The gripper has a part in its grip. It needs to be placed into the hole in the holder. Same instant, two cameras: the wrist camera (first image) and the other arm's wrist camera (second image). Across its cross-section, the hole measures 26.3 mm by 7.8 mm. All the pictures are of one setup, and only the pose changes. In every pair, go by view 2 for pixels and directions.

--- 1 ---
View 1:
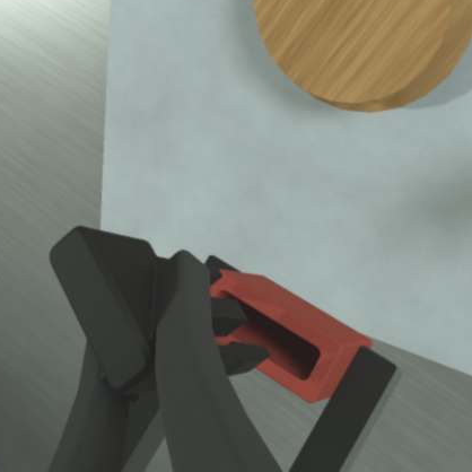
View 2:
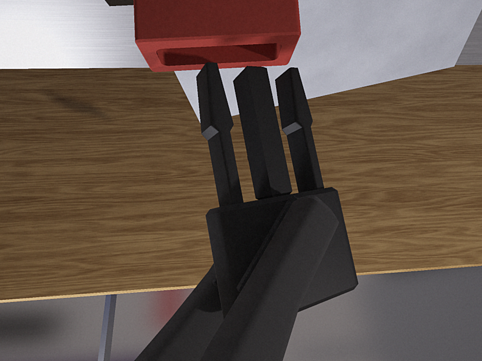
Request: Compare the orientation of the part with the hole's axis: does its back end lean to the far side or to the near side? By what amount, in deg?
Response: 1 degree to the near side

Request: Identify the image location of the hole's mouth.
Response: (219, 55)

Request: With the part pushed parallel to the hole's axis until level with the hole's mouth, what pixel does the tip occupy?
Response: (247, 53)

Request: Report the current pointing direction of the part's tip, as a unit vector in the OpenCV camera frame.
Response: [-0.18, -0.98, 0.11]

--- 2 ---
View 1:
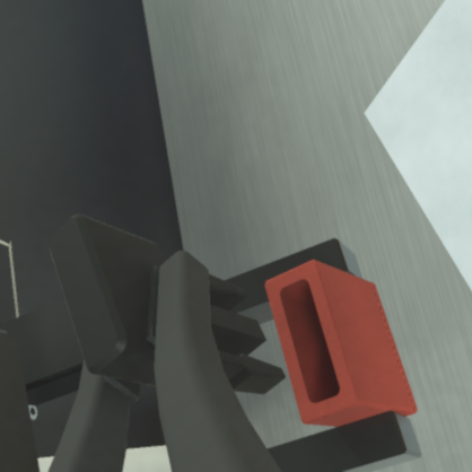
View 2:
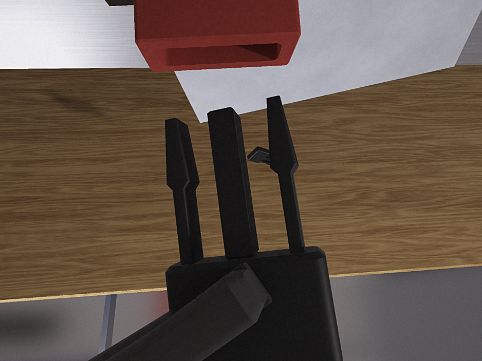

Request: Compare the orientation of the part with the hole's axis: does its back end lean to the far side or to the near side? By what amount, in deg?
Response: 2 degrees to the near side

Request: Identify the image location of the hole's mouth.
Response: (219, 55)

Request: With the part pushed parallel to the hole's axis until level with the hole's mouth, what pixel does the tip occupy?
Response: (219, 41)

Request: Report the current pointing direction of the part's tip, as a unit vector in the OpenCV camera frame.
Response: [-0.13, -0.98, 0.12]

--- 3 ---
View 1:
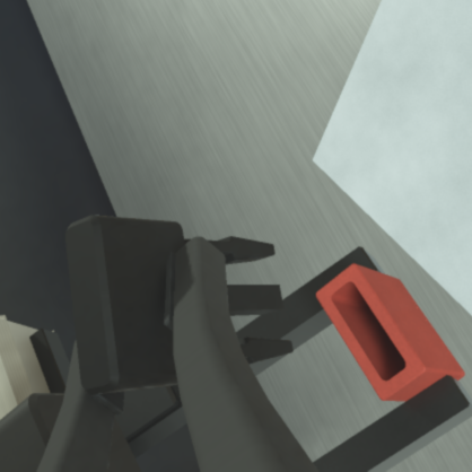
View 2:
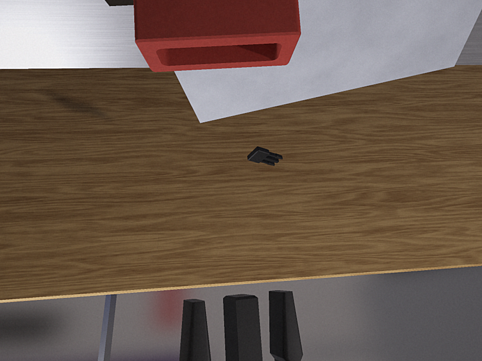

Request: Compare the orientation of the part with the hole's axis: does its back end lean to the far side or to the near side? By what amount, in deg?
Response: 11 degrees to the near side

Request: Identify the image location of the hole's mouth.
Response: (219, 55)

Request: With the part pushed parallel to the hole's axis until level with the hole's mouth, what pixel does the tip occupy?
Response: (225, 59)

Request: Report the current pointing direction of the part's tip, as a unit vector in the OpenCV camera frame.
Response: [-0.06, -0.96, 0.28]

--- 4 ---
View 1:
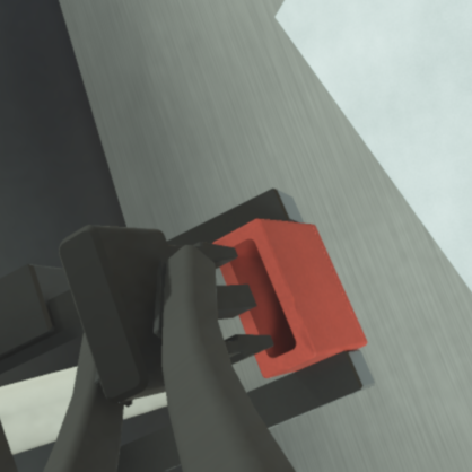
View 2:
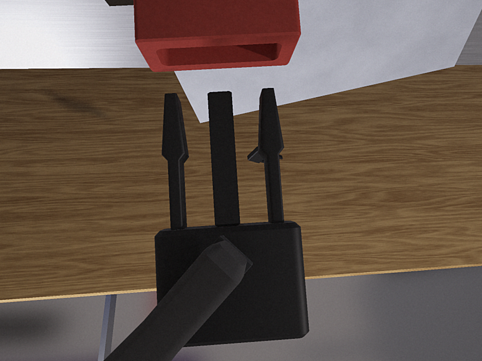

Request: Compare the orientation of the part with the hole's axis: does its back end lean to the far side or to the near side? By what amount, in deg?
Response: 0 degrees

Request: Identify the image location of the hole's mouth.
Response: (219, 55)

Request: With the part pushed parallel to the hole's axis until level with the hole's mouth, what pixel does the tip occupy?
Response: (217, 55)

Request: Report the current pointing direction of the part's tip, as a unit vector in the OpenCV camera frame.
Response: [-0.06, -0.99, 0.09]

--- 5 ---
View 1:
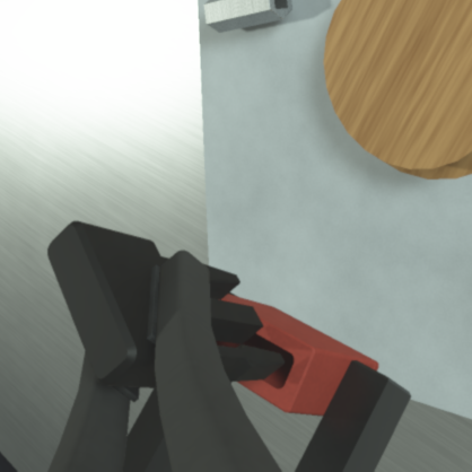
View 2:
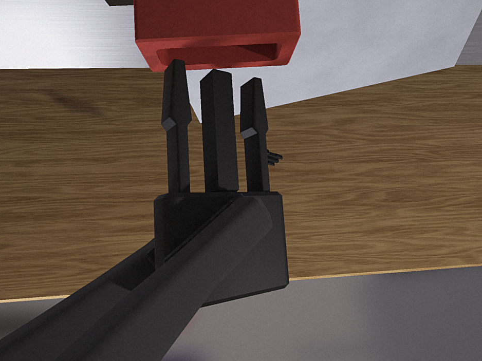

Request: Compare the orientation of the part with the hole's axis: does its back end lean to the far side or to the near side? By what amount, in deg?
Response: 2 degrees to the near side

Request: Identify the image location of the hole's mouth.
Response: (219, 55)

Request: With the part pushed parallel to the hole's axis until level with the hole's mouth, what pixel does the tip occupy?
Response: (214, 65)

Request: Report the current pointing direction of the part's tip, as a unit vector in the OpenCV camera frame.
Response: [-0.06, -0.99, 0.13]

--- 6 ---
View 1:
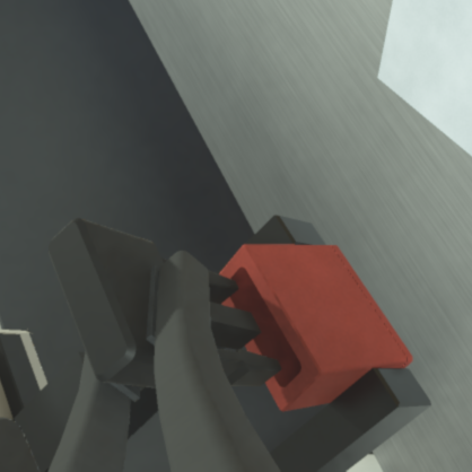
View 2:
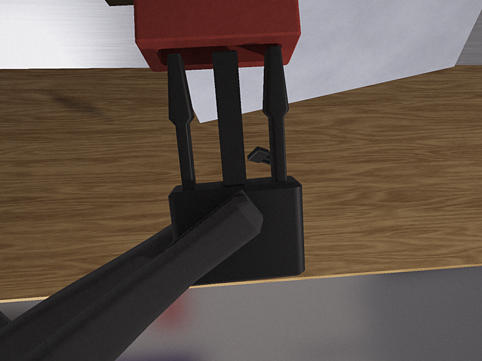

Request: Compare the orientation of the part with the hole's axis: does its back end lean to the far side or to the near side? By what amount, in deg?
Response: 16 degrees to the far side

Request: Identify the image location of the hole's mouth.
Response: (219, 55)

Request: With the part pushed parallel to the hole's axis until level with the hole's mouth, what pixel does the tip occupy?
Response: (223, 47)

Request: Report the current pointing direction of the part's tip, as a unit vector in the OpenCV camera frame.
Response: [-0.08, -0.98, -0.19]
